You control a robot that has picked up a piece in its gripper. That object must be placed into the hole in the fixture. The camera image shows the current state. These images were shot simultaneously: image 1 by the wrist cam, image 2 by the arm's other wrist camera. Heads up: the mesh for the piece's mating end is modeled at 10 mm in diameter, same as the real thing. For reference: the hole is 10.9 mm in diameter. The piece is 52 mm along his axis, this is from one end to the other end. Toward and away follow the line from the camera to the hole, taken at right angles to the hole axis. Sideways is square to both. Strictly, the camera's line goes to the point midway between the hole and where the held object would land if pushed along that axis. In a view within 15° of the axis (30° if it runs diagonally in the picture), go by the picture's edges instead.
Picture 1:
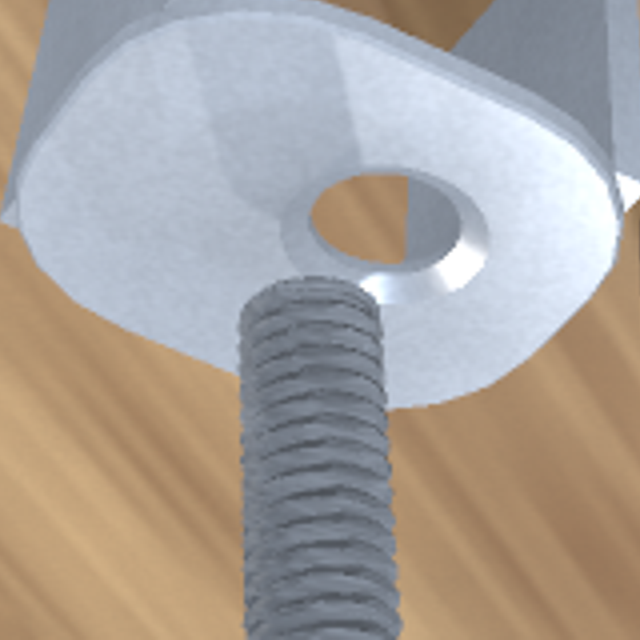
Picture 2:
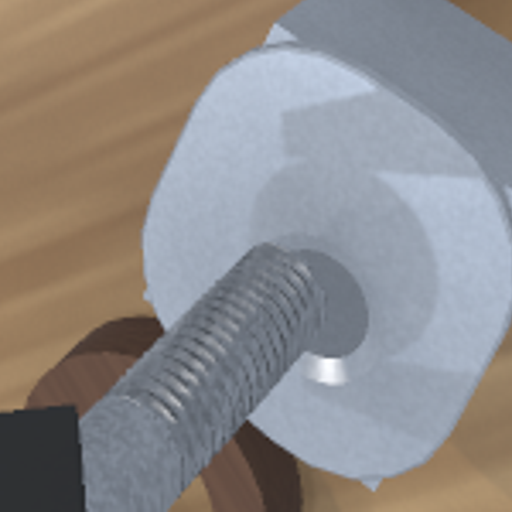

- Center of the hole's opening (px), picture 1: [384, 236]
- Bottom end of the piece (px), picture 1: [309, 312]
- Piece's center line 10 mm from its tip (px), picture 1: [315, 455]
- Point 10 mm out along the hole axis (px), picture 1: [377, 359]
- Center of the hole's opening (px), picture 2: [314, 308]
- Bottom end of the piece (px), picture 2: [285, 289]
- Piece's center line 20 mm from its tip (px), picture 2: [175, 407]
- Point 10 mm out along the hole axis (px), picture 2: [275, 355]
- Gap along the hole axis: 7 mm
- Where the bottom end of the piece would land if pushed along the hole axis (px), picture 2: [310, 260]
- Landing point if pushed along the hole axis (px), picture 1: [316, 233]

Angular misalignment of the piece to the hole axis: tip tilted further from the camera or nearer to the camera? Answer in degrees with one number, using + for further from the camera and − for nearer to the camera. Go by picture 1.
-7

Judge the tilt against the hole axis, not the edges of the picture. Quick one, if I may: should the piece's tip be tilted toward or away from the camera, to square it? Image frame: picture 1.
Away

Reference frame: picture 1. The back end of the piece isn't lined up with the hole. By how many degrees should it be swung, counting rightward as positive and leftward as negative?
-7°

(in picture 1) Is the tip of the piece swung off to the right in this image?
No.

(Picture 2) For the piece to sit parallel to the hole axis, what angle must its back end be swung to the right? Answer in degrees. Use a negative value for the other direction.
+1
